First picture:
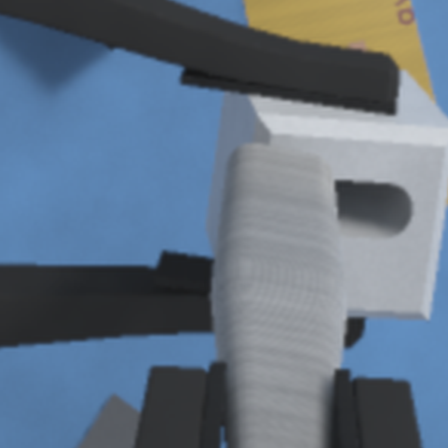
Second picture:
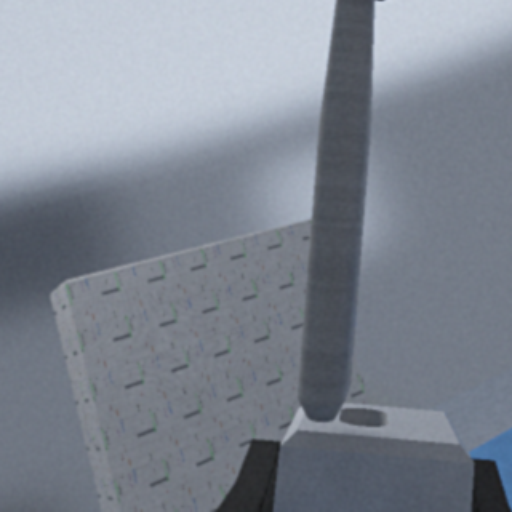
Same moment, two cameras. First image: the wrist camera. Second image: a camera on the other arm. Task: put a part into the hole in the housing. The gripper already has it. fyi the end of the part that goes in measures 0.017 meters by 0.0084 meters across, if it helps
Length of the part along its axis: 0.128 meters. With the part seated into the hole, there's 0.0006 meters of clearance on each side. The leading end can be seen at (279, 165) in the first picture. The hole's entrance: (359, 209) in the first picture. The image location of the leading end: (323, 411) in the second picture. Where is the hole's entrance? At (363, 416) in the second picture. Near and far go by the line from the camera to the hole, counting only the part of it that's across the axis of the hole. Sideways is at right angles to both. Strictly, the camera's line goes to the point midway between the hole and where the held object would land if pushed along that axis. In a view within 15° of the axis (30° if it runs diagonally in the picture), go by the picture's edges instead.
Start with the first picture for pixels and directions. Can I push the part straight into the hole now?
No. Swing the part's tail end 8° to the right and 6° further from the camera, pivoting on its leading end. Twist it 3° anticlockwise, as seen from its tail end. Shift the part 8 mm to the right and 15 mm further from the camera. Then push it straight in.
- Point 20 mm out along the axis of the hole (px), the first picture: (389, 260)
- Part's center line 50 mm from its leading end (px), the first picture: (279, 297)
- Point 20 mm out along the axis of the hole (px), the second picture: (373, 312)
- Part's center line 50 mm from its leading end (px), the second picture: (345, 129)
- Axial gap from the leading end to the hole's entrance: 3 mm
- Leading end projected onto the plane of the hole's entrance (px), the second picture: (321, 430)
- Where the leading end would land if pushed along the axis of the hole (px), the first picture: (276, 159)
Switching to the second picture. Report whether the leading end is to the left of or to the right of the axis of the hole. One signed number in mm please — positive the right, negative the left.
-8
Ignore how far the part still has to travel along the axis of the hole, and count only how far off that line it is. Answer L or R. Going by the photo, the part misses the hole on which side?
L
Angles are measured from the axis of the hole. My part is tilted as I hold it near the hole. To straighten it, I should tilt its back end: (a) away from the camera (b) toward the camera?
a
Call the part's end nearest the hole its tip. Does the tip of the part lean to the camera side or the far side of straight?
It leans to the far side, by 10°.
